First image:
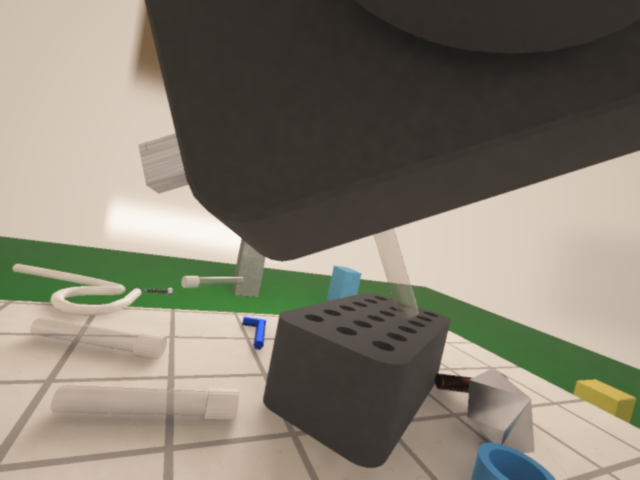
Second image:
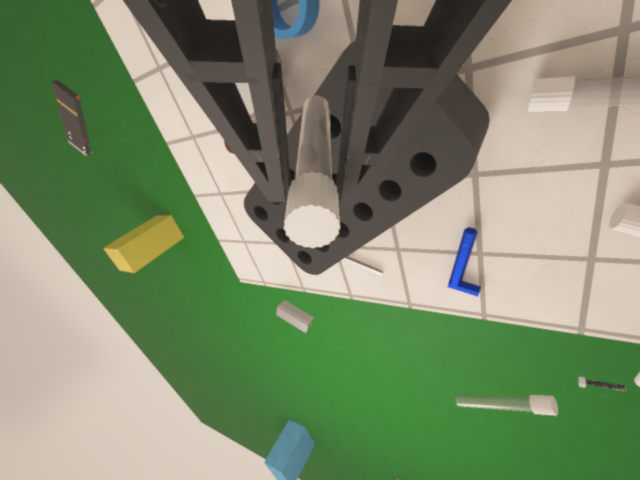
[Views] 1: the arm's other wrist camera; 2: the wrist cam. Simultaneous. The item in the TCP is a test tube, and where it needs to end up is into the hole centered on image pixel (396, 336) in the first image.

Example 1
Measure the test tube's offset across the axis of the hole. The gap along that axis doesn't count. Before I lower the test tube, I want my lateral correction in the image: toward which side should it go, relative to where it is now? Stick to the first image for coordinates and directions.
The left.

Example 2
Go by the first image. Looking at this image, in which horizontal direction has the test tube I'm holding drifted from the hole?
To the right.

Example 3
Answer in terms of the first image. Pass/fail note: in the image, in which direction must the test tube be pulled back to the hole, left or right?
Left

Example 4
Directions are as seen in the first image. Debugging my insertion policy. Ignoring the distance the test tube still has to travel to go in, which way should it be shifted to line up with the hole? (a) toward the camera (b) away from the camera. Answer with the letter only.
b

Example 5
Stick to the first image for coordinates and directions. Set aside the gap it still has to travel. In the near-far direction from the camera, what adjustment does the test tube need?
Move it farther from the camera.

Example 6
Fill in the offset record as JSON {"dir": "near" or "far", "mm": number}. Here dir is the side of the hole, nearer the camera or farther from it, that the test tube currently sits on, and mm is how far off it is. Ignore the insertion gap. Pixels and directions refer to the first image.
{"dir": "near", "mm": 12.1}

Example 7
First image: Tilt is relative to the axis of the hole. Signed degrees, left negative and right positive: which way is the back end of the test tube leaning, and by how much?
-27°

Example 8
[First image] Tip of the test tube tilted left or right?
Right
